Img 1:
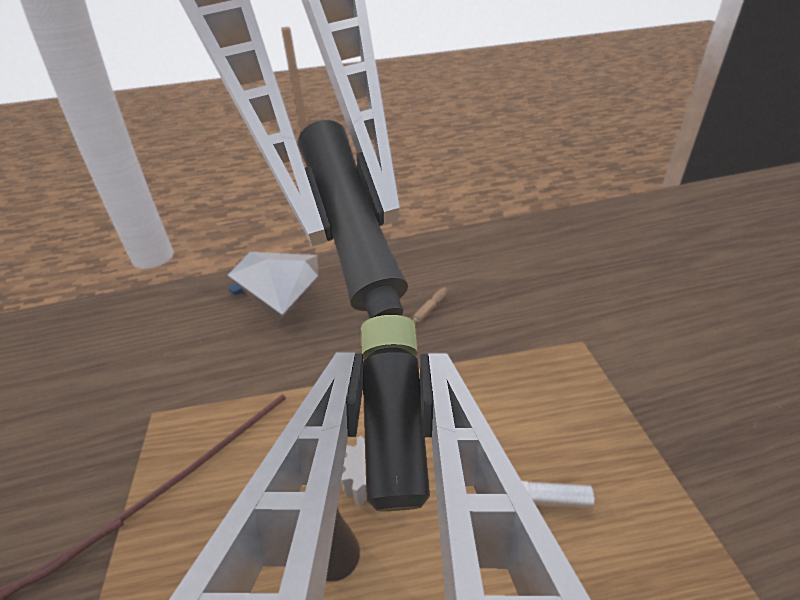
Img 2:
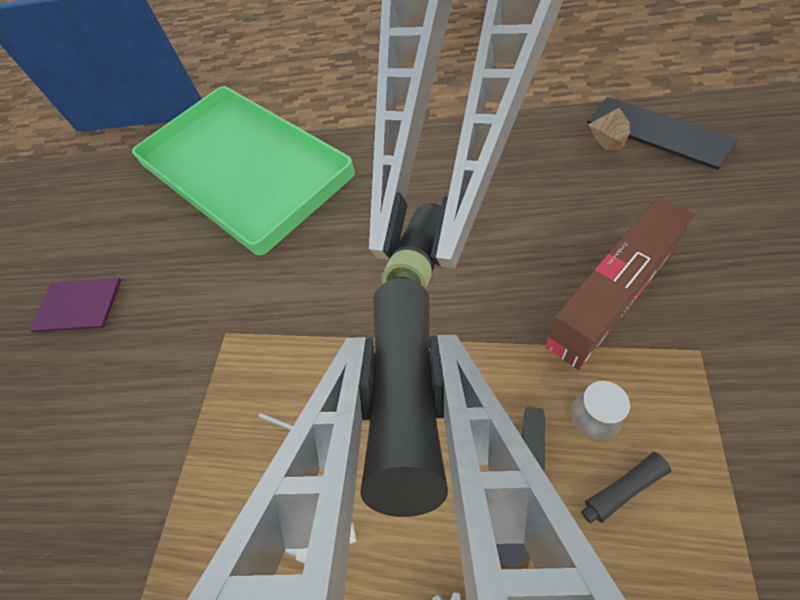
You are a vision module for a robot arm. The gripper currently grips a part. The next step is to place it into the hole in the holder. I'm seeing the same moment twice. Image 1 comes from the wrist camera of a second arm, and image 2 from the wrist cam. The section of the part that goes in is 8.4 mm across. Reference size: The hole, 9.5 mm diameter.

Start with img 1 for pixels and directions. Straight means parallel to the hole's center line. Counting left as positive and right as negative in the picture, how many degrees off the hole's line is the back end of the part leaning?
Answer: 15°
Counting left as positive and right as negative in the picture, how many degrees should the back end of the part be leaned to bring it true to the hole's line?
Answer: -15°
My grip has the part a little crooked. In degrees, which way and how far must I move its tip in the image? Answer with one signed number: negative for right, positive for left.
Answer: 15°
